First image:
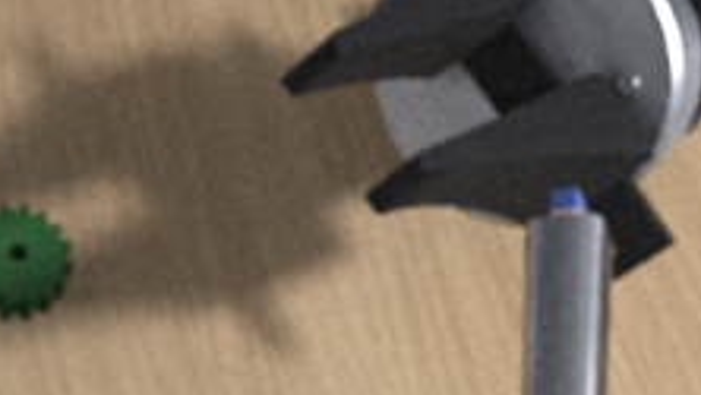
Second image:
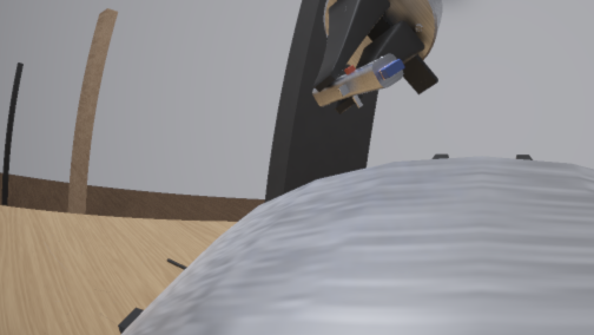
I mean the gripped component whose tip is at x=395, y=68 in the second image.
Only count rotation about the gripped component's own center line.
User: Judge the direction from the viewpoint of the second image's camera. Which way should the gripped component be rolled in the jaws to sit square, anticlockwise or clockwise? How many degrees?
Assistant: Anticlockwise, 14.1°

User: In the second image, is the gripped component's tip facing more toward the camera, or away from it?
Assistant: Toward

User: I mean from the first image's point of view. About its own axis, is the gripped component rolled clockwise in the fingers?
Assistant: No
